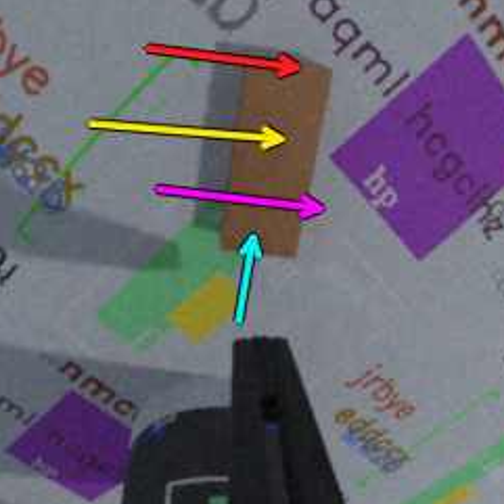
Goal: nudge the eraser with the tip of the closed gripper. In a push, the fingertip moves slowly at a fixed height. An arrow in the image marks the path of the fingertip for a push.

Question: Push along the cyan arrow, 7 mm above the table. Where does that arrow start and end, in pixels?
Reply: From (238, 320) to (253, 237)

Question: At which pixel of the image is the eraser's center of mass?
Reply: (271, 157)

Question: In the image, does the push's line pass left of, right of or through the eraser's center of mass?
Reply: Through it

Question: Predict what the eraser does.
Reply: It slides along with almost no turn.
